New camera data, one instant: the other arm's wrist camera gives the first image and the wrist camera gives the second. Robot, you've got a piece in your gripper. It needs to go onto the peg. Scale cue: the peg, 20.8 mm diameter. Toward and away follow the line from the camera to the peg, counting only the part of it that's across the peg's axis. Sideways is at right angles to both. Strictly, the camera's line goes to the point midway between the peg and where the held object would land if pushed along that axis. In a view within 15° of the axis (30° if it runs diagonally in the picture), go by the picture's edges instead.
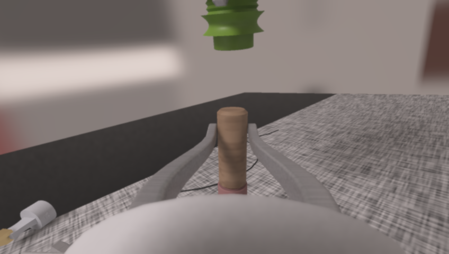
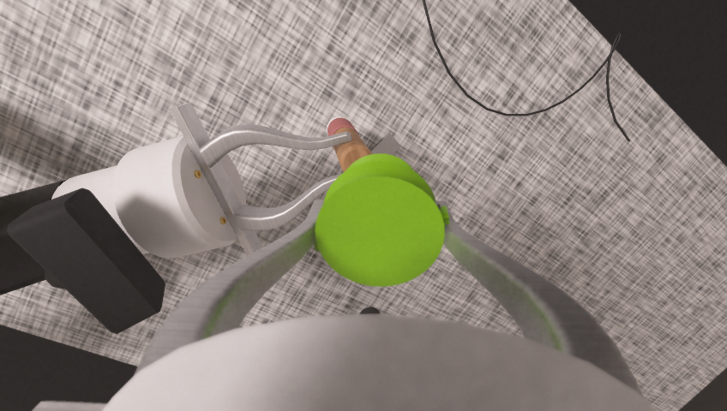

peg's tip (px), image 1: [232, 109]
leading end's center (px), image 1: [233, 47]
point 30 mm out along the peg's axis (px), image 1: [232, 62]
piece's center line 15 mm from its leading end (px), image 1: [232, 20]
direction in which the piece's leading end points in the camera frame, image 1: [0.07, 0.86, 0.50]
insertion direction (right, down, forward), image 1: [0.01, 0.96, 0.29]
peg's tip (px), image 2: [357, 162]
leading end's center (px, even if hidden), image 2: [379, 185]
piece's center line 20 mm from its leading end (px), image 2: [379, 202]
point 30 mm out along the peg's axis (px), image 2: [366, 179]
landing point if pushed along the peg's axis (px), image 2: [365, 161]
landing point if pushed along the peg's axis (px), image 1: [233, 107]
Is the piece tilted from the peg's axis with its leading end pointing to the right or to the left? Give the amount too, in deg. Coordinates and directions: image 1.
2° right
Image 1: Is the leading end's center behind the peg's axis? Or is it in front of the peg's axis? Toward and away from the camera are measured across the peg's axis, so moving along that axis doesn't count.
behind
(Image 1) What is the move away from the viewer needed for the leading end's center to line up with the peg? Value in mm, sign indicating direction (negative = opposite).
-4.7
